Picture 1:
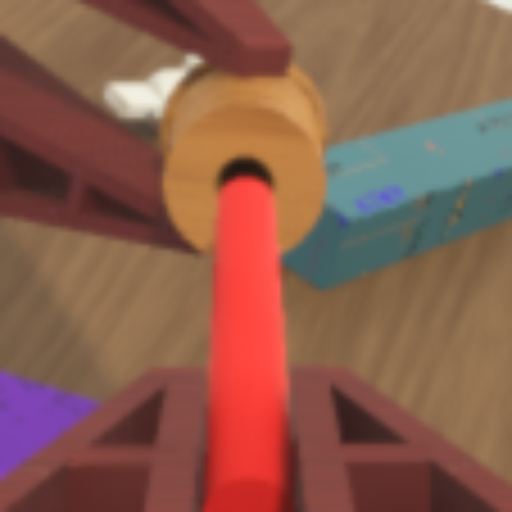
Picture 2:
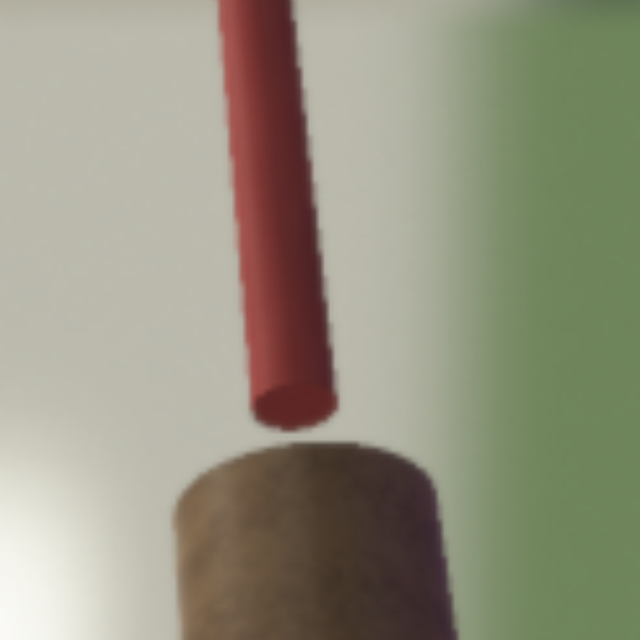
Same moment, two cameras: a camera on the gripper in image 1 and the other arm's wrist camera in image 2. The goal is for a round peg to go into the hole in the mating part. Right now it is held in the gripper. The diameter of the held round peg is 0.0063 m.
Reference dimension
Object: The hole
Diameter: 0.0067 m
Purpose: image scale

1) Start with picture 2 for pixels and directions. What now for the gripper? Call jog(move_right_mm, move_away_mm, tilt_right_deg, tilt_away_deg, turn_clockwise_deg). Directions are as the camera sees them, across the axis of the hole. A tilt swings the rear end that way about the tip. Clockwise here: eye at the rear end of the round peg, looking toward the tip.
jog(0.0, -0.1, 0, 0, 0)
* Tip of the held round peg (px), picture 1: [245, 206]
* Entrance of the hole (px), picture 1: [244, 184]
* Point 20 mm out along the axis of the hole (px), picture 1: [245, 236]
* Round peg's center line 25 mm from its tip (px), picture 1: [246, 279]
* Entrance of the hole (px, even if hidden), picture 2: [305, 511]
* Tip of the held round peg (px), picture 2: [294, 407]
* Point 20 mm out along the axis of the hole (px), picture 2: [282, 281]
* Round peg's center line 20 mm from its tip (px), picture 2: [273, 192]
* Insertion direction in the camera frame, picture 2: [0.10, 0.83, -0.55]
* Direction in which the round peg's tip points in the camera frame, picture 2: [0.09, 0.83, -0.55]
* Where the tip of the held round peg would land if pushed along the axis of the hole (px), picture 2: [305, 512]
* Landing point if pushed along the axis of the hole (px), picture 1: [245, 184]
